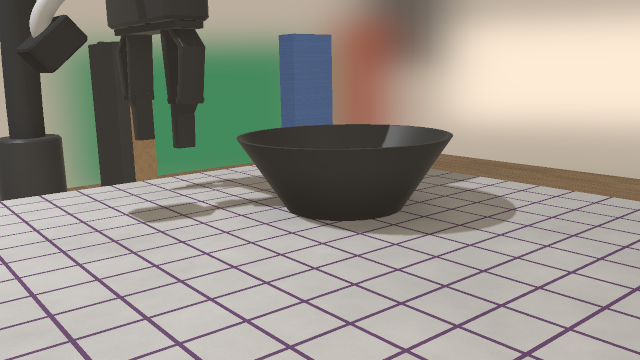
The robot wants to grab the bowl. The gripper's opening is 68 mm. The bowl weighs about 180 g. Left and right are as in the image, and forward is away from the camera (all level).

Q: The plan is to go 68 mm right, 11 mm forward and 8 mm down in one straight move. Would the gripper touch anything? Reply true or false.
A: true
